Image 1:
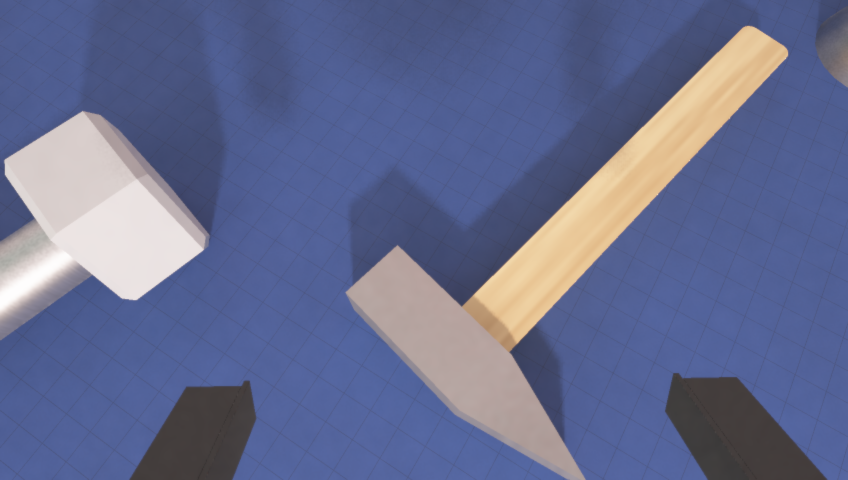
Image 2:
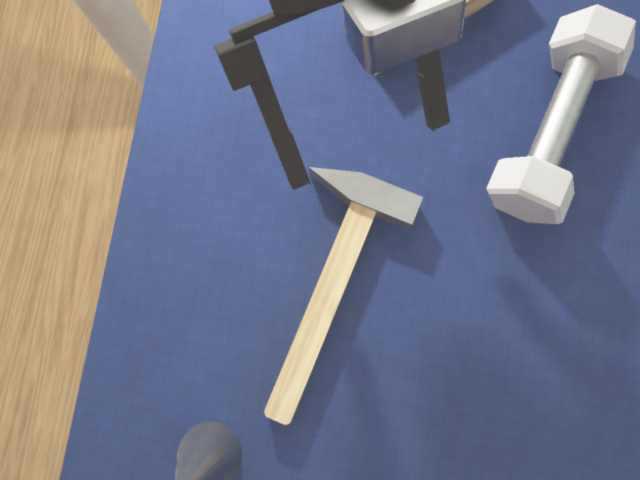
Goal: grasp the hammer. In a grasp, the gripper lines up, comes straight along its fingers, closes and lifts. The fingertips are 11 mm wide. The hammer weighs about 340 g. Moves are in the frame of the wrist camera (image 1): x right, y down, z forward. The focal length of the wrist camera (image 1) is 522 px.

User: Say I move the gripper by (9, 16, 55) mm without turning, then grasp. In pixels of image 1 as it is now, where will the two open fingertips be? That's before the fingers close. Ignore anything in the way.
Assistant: (336, 396) and (617, 391)

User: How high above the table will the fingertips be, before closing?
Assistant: 9 mm

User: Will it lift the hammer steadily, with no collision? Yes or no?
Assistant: Yes
